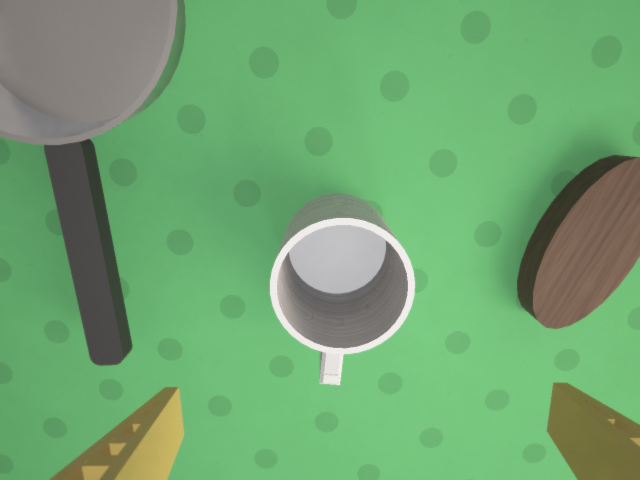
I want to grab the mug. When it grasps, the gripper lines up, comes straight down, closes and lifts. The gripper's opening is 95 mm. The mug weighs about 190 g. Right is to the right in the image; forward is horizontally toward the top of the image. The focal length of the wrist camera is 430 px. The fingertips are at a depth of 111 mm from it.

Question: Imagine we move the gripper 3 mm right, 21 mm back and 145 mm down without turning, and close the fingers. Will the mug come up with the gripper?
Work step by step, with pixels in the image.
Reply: Open fingertips: (266, 287) and (425, 285)
Their height above the table: 49 mm
Way in: clear.
The fingers overlap it by 34 mm from their tips.
Width at the pads: 73 mm
Once gripped, the pads press on it head-on.
Weight: about 190 g
Center of mass: (337, 270), 5 mm horizontally from the middle of where it's gripped
The pads can hold that.
Answer: Yes.
